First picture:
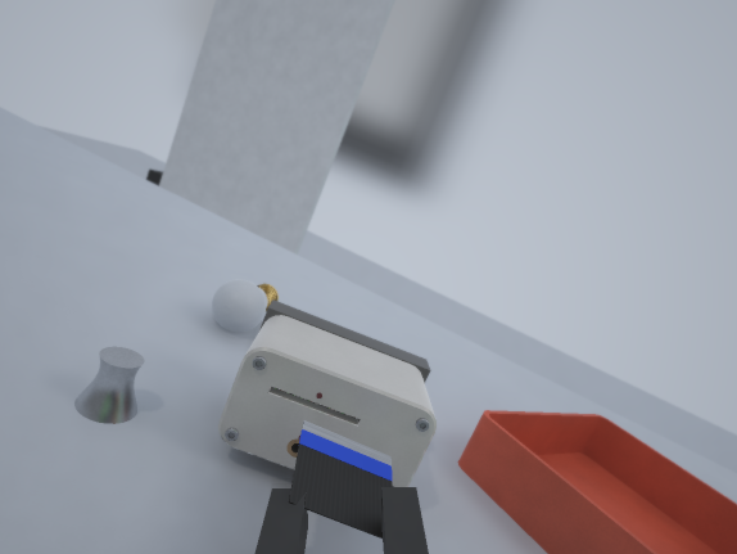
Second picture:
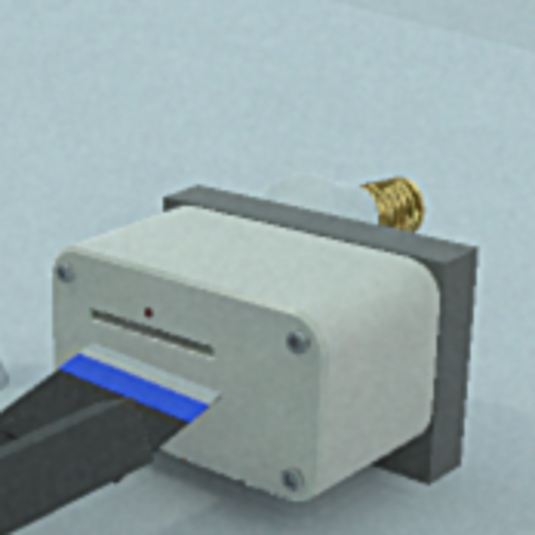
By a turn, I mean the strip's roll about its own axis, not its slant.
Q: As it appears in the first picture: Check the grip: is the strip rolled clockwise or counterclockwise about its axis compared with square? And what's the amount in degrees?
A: Clockwise, 28°
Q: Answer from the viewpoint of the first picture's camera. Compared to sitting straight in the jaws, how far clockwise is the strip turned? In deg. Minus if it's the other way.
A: 28
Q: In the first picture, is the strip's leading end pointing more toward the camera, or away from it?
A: Away
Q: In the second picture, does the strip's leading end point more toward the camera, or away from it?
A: Away
